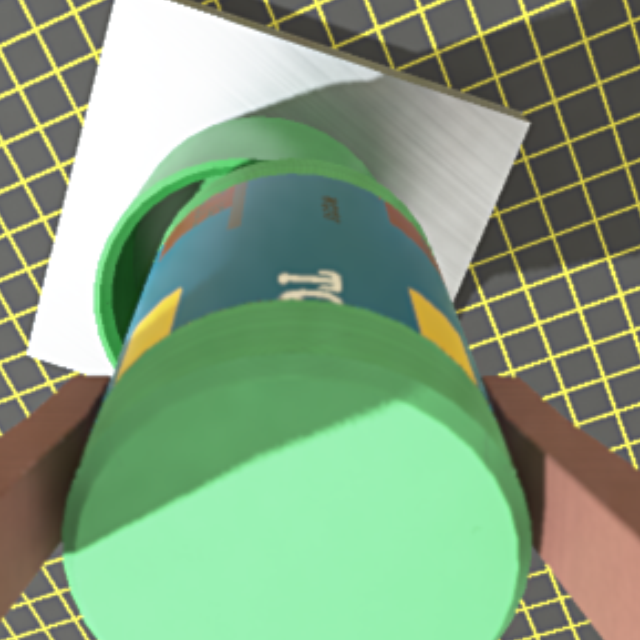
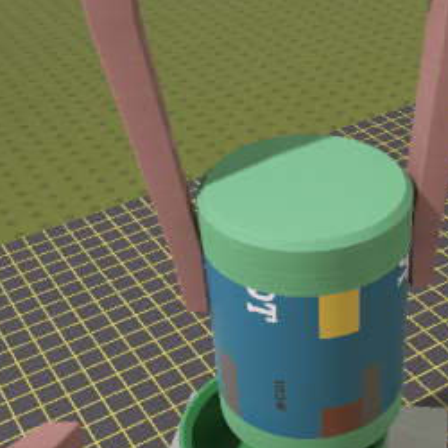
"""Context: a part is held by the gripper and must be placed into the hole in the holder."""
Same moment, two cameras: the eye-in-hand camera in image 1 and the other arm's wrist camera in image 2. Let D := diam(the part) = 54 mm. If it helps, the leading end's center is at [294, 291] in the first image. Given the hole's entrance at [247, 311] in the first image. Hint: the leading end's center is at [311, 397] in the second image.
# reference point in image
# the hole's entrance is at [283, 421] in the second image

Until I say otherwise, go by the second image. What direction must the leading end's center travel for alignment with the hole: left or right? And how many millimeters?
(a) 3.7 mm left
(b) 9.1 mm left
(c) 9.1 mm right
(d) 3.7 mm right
b

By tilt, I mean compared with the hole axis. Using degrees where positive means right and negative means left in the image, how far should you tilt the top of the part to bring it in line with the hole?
-3°

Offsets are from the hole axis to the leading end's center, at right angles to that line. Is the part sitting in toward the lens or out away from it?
out

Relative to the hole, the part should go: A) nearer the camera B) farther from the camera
A

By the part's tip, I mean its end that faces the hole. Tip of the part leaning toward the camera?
No

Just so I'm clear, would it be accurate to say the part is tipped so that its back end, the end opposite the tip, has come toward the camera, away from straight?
Yes

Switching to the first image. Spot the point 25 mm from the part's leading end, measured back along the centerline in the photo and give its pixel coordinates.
[294, 355]

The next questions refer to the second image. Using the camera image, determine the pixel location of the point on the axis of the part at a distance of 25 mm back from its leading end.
[309, 334]

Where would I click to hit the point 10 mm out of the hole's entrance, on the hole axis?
[280, 396]

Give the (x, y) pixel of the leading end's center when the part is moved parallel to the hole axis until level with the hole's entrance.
[312, 403]

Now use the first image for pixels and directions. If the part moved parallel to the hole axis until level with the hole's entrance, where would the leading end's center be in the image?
[295, 286]
